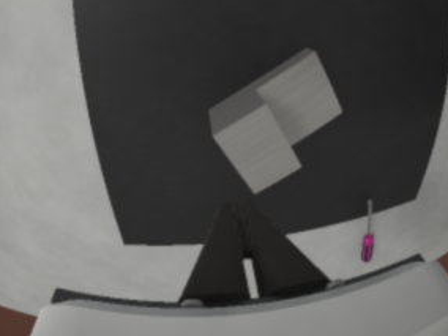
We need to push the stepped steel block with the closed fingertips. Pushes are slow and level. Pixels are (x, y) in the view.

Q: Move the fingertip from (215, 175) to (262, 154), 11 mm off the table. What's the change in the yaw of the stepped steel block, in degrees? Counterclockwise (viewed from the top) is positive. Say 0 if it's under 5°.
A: 30
